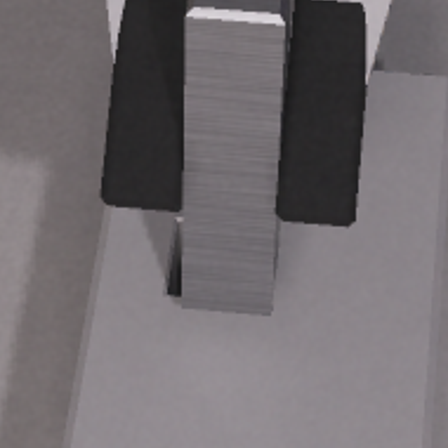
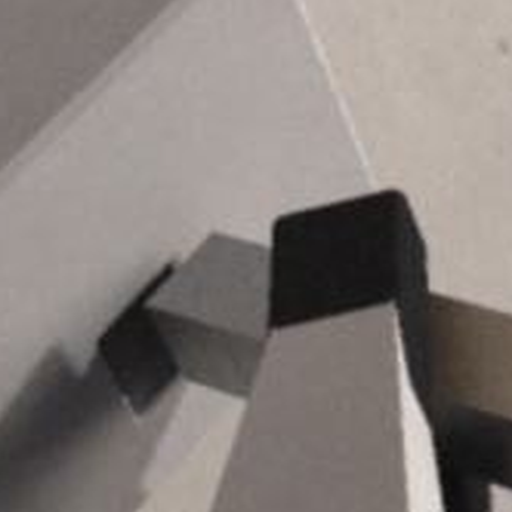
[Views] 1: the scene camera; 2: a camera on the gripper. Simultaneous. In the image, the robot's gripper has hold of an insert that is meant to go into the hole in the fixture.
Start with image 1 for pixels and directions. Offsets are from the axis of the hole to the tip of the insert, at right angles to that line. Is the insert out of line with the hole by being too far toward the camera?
Yes
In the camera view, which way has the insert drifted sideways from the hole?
To the right
